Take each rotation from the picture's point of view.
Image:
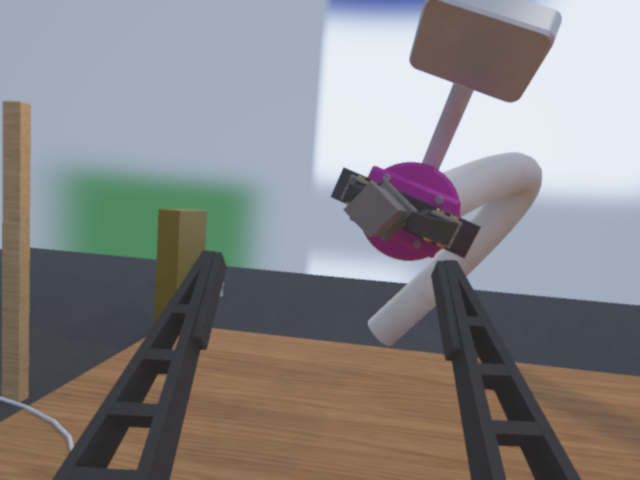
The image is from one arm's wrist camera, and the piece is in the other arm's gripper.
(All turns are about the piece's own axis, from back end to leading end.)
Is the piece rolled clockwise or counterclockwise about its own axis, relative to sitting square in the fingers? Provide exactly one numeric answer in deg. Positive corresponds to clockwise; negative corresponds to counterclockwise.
21.2
